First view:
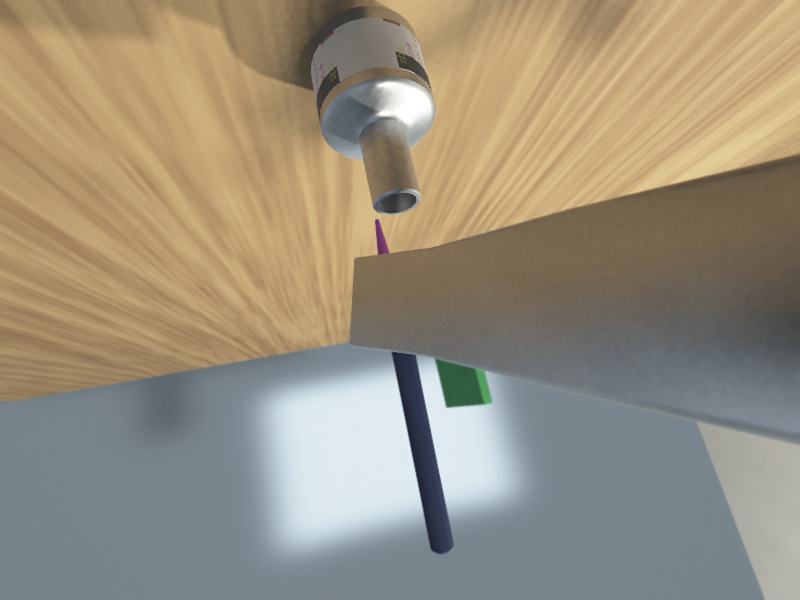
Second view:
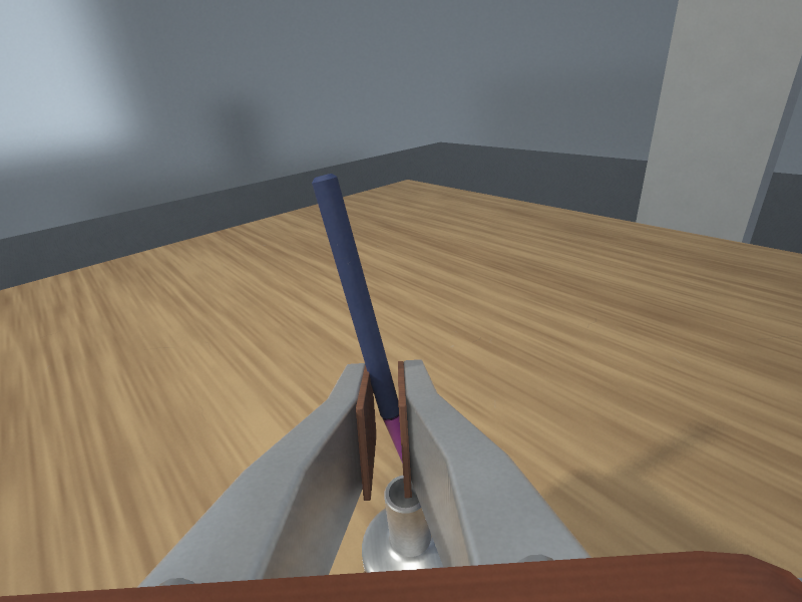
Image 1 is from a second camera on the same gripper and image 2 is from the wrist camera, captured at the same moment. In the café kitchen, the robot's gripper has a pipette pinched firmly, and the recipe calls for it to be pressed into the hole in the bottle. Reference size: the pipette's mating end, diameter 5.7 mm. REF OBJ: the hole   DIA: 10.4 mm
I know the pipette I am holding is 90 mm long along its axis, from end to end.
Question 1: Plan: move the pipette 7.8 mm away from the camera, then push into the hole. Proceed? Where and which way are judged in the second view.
No. That move goes the wrong way. Swing the pipette's tail end 8.4° right and 8.7° towards the camera, pivoting on its tip. Move the pipette 7.8 mm towards the camera. Then push it straight in.
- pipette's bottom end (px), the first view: (376, 219)
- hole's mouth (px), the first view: (397, 203)
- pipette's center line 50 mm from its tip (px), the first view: (412, 399)
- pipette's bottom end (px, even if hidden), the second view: (406, 468)
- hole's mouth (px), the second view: (406, 492)
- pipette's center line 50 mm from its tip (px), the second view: (365, 324)
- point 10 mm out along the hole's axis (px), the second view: (403, 468)
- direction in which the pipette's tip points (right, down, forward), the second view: [0.23, 0.91, 0.34]
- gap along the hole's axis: 1.0 mm
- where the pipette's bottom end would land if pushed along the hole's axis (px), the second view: (406, 470)
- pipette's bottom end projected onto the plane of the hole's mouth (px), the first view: (376, 216)
